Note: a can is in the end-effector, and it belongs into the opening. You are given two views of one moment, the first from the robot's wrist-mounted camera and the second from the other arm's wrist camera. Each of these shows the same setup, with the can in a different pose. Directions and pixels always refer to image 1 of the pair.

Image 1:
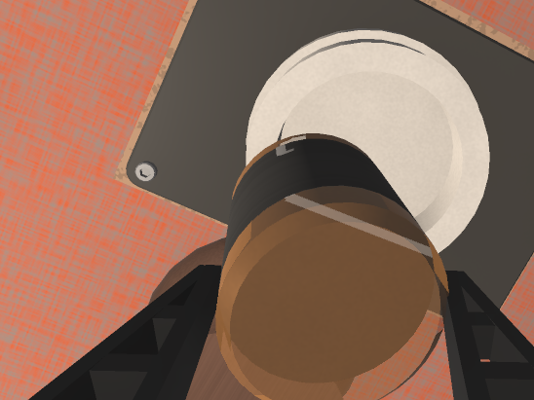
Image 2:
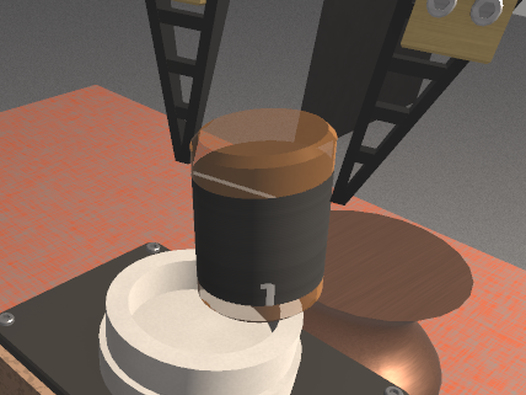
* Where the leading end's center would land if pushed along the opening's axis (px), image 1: [311, 201]
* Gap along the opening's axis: 2 mm

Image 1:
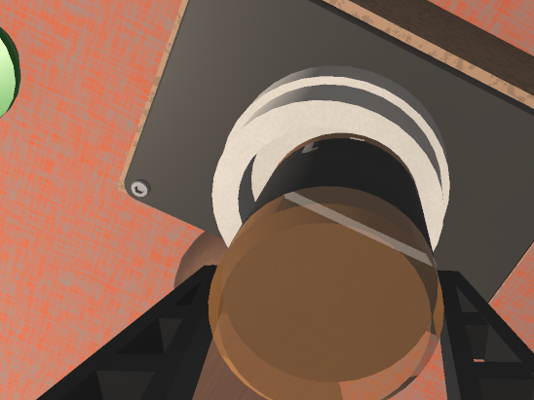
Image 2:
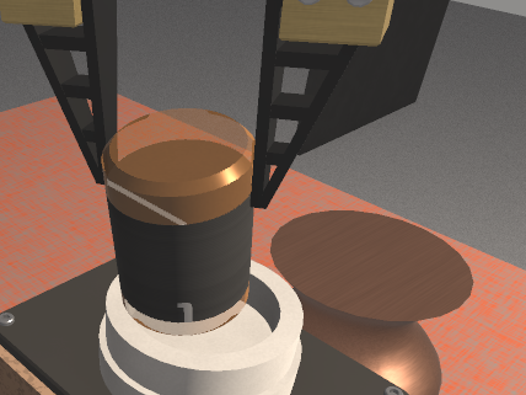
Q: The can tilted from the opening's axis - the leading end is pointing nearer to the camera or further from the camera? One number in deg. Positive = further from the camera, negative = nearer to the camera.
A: +9
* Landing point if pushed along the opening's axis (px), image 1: [345, 194]
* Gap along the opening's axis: 5 mm

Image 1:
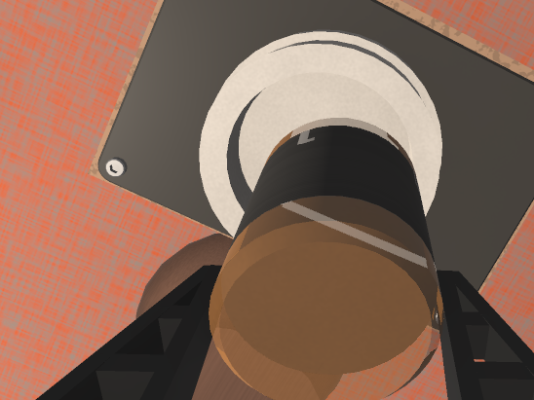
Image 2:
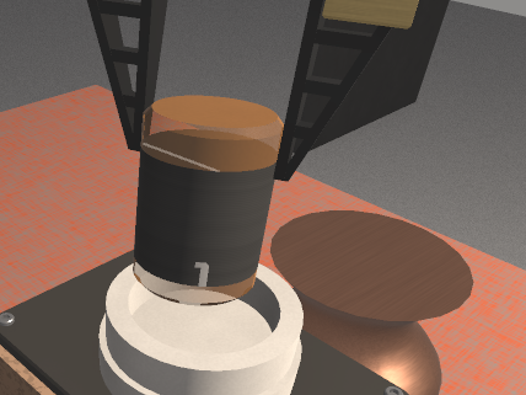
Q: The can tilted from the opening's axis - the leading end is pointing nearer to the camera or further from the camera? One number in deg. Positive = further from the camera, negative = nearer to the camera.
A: -7
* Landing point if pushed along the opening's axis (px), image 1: [341, 179]
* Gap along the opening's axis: 5 mm

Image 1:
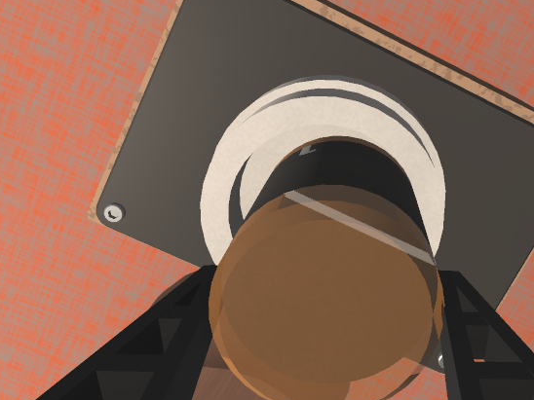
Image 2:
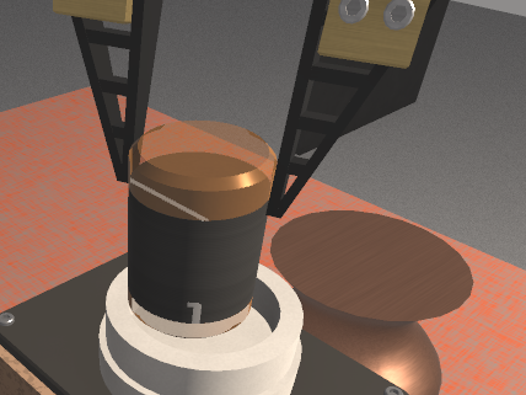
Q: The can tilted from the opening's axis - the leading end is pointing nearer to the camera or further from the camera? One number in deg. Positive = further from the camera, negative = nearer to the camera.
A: +1
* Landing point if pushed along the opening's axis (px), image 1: [339, 206]
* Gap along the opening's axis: 0 mm
